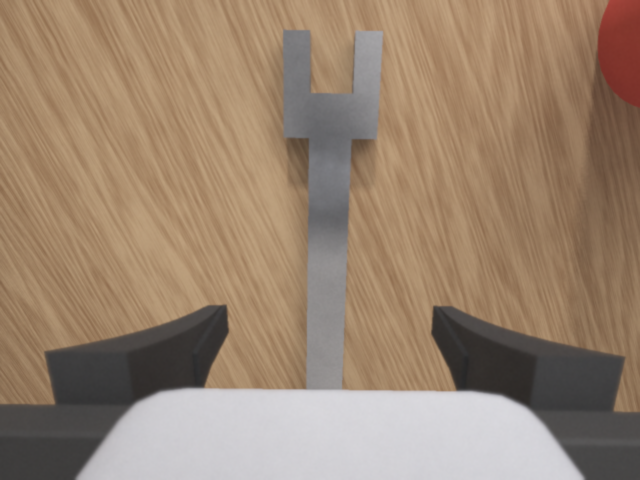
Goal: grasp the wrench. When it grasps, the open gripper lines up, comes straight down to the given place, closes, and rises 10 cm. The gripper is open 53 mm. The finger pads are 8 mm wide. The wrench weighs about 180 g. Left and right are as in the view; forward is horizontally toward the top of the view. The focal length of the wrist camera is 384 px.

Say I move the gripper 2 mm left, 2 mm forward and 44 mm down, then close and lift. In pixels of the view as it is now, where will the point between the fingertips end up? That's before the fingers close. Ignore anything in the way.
(324, 260)

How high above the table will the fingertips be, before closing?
6 mm

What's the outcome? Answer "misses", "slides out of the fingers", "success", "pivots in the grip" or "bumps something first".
success

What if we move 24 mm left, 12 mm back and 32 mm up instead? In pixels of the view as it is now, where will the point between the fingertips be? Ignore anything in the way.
(199, 452)

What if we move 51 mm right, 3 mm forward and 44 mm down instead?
(468, 258)
